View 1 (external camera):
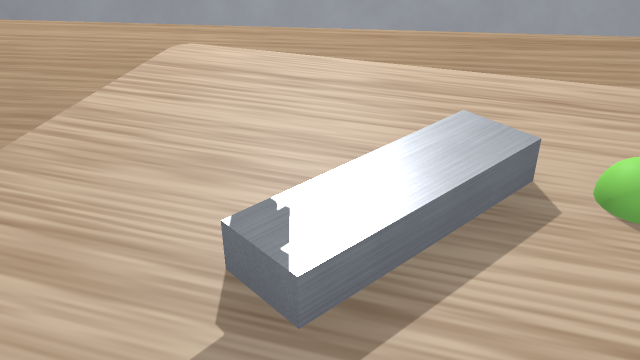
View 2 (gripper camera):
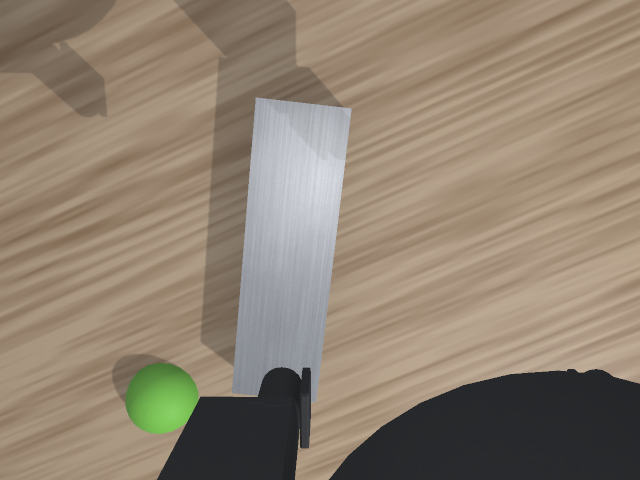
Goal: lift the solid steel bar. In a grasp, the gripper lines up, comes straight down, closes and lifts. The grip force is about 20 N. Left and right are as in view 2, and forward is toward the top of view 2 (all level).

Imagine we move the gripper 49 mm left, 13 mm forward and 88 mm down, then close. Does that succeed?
Yes
